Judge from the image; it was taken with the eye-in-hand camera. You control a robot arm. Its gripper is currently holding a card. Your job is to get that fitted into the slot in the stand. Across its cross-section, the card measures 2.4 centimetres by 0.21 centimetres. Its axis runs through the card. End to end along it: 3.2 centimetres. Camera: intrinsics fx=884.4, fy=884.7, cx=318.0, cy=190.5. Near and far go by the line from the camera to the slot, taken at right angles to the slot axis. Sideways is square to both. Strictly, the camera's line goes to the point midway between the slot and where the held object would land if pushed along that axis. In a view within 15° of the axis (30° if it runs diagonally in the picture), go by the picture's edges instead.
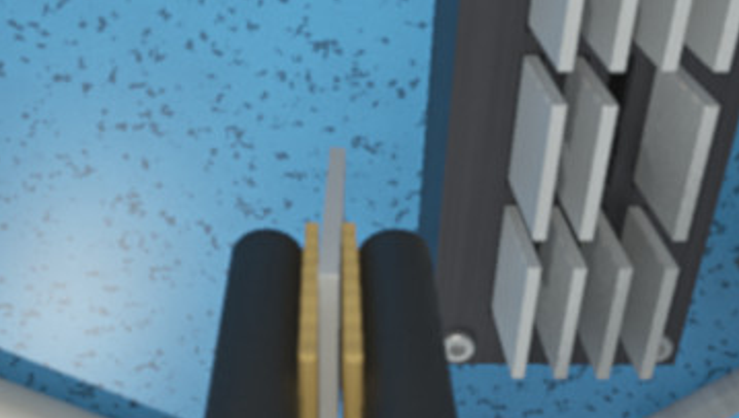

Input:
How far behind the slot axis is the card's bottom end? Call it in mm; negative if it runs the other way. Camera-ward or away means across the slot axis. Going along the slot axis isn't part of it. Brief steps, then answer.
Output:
Leading end at (337, 226), slot at (611, 124)
Gap along the axis ≈ 36.4 mm
Pushed straight in, it lands at (333, 116)
Its miss has a component of 103.1 px toward the viewer
Scale that way ≈ 5.09 px/mm
Offset = 103.1 / 5.09 = 20.3 mm
Answer: -20.3
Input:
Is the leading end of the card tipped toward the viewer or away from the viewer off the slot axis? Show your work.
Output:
If it were straight, the card would be seen about 32° from end-on
It's seen about 29° from end-on
Its back end leans 32 - 29 = 3° toward the viewer, so its leading end points away from the viewer
Answer: away
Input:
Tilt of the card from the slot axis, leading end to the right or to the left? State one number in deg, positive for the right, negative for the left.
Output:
2
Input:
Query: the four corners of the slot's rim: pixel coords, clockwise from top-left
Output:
(615, 57), (631, 58), (607, 185), (592, 185)
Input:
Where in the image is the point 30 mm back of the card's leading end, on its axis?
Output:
(328, 359)
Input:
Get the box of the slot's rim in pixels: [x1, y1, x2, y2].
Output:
[592, 57, 631, 185]
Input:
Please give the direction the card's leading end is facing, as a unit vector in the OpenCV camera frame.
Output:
[0.05, -0.45, 0.89]
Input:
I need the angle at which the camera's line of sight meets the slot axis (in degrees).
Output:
31°
